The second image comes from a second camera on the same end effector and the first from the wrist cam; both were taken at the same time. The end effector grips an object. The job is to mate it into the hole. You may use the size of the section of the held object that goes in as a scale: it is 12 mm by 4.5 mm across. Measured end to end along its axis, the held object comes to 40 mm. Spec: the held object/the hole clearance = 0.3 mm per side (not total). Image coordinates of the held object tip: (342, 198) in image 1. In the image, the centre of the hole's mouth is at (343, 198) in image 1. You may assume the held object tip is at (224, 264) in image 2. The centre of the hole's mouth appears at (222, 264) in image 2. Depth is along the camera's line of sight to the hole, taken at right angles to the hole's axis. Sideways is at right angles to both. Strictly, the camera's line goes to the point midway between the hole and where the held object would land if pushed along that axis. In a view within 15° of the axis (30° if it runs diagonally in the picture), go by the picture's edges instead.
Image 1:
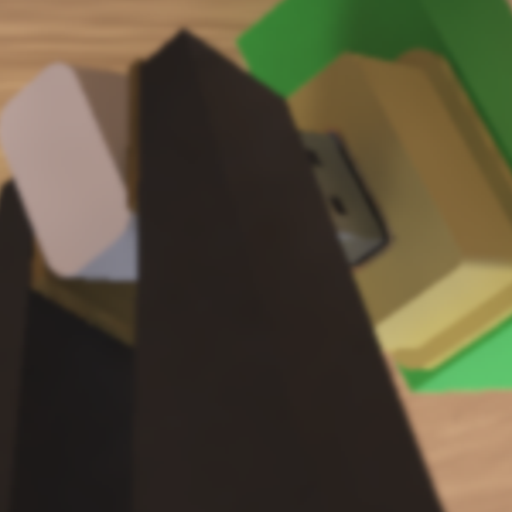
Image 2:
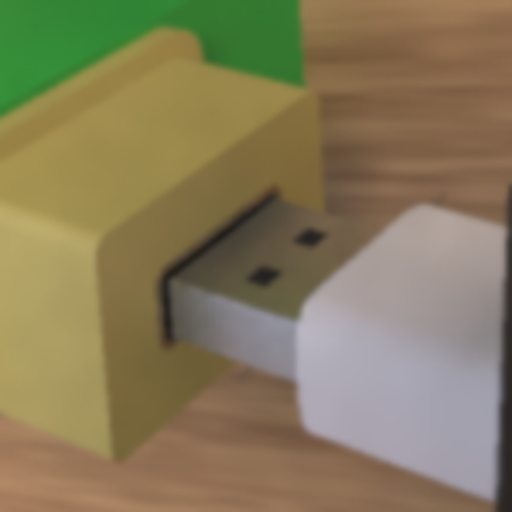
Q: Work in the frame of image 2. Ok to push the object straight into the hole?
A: Yes. It's lined up and straight, so push it straight in.
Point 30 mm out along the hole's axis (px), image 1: (142, 176)
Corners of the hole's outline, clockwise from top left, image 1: (296, 158), (334, 128), (392, 241), (353, 270)
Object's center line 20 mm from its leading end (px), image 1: (214, 184)
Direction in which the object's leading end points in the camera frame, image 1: [0.65, 0.19, 0.74]
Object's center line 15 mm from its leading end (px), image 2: (402, 323)
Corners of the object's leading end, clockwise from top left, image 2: (165, 279), (274, 196), (278, 251), (170, 338)
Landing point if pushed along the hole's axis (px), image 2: (223, 264)
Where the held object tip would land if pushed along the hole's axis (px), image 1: (343, 198)
